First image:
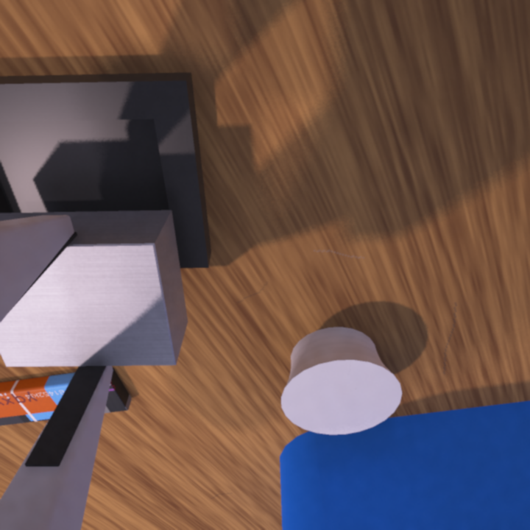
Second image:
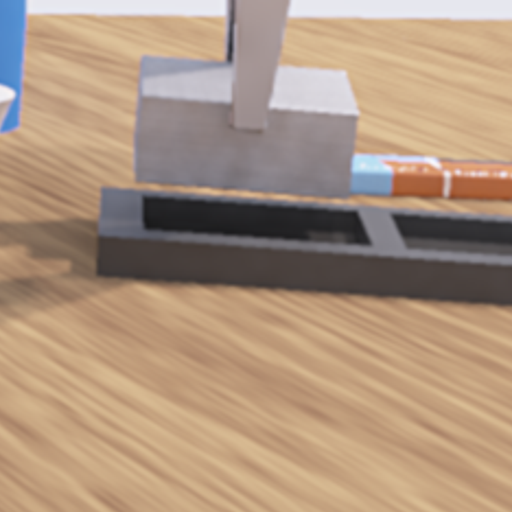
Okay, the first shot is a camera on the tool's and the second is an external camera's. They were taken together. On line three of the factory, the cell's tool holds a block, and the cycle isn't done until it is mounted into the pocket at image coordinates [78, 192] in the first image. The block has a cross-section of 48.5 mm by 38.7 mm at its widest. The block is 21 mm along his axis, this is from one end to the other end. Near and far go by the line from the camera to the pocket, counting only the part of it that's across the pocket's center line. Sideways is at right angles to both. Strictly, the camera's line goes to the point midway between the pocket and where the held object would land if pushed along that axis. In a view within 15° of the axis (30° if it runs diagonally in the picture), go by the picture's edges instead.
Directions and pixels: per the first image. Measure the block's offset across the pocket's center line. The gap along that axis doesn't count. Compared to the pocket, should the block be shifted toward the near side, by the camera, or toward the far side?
Toward the near side, 15 mm.
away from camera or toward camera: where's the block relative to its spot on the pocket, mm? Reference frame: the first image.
away from camera, 15 mm
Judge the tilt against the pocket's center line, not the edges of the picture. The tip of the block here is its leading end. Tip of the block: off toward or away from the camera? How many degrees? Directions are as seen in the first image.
Away, 4°
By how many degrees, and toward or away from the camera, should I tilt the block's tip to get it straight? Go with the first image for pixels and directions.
4 degrees, toward the camera.
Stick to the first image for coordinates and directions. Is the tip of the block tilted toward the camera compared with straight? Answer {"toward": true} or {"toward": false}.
{"toward": false}
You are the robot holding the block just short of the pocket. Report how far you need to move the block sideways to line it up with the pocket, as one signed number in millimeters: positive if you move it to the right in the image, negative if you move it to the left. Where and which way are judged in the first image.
-17 mm
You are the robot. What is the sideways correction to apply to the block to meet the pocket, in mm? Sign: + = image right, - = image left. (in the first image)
-17 mm
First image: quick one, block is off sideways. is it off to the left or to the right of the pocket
to the right
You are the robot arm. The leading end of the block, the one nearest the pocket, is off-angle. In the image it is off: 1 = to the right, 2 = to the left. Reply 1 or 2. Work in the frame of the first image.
1
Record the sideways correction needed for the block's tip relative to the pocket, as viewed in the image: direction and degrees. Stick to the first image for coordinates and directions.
Left, 4°
